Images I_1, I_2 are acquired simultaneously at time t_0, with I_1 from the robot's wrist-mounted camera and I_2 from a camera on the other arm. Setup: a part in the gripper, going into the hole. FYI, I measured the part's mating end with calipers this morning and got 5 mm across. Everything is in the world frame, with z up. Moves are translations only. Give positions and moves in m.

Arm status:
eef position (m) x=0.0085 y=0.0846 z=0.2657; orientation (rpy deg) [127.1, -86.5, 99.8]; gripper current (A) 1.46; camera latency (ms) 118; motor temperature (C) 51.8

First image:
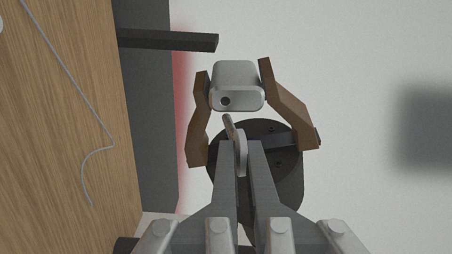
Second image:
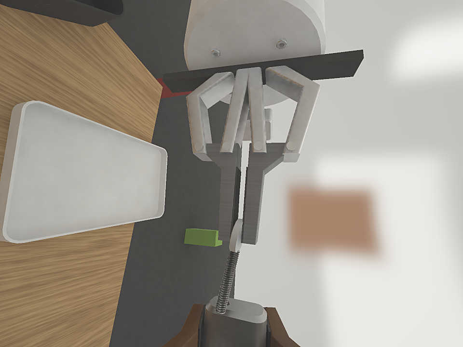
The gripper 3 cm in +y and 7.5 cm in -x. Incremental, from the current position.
x=-0.0750 y=0.0300 z=0.0000
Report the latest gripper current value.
1.46 A
